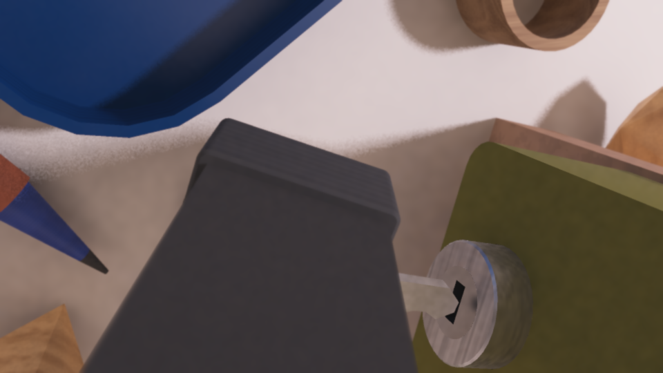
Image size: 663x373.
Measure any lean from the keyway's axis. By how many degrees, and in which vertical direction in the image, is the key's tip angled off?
2° down

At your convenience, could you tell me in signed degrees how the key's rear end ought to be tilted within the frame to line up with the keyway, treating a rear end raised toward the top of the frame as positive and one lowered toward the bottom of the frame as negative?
-2°

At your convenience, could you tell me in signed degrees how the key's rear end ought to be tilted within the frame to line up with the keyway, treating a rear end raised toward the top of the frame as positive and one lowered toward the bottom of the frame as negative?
-2°

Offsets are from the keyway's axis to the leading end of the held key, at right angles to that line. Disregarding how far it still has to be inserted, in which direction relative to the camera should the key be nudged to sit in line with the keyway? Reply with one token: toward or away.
away

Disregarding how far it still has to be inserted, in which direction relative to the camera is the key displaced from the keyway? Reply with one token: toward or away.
toward

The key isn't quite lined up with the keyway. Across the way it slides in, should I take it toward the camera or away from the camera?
away

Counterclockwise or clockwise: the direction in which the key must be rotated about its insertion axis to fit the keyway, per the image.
counterclockwise
